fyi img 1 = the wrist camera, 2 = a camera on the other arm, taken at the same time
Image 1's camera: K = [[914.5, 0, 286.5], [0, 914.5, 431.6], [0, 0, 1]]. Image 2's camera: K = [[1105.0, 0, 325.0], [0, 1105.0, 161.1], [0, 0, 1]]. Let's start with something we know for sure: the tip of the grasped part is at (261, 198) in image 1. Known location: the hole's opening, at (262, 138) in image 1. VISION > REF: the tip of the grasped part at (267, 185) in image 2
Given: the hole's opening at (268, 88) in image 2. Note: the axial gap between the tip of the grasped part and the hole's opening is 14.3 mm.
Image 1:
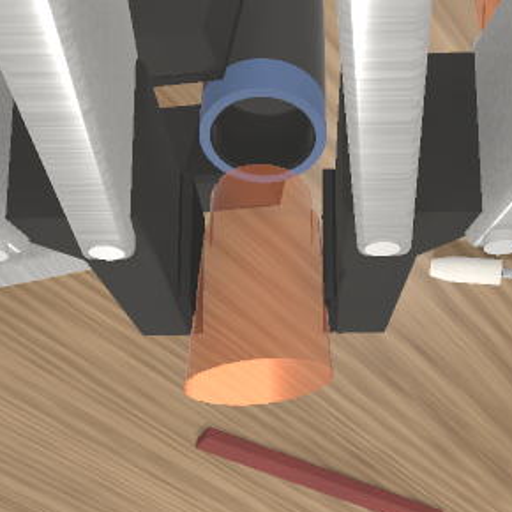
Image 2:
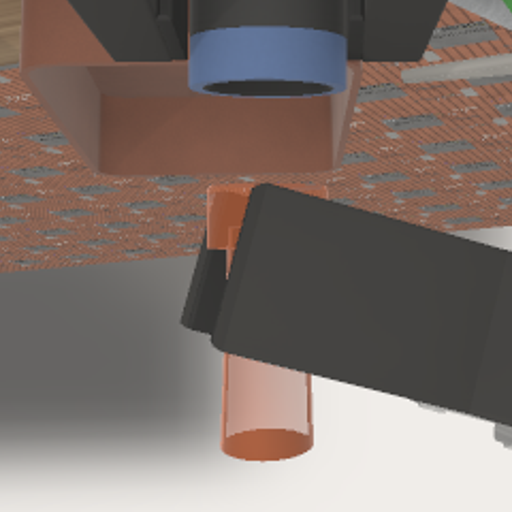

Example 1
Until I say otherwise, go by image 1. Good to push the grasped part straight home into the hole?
Yes. It's lined up and straight, so push it straight in.
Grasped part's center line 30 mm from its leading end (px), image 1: (258, 342)
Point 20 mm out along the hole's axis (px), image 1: (260, 224)
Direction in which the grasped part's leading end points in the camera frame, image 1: [0.00, -0.89, 0.46]
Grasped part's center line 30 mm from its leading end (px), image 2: (267, 392)
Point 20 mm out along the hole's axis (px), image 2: (267, 224)
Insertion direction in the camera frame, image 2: [0.00, -1.00, 0.06]
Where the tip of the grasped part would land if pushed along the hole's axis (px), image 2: (268, 88)
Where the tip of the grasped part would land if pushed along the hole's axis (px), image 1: (263, 138)
